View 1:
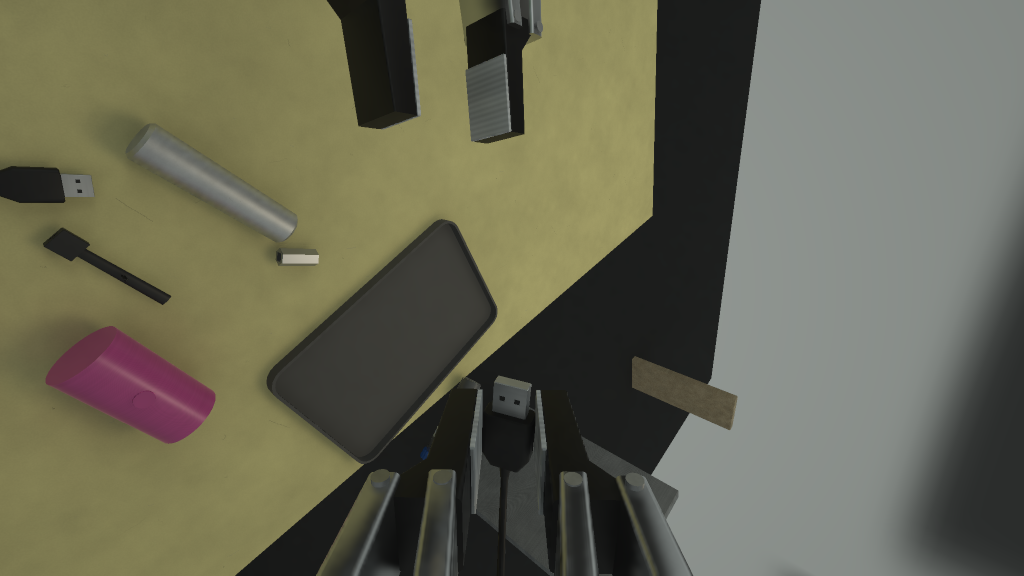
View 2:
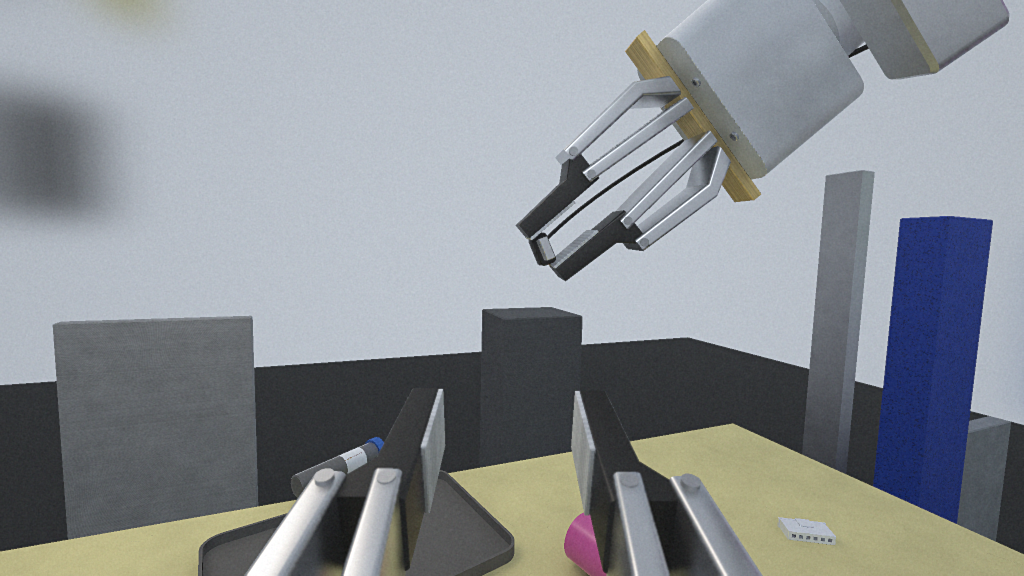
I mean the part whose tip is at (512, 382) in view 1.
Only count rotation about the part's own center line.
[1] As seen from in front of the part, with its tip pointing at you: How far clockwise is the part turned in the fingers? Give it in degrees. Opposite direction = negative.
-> +17.8
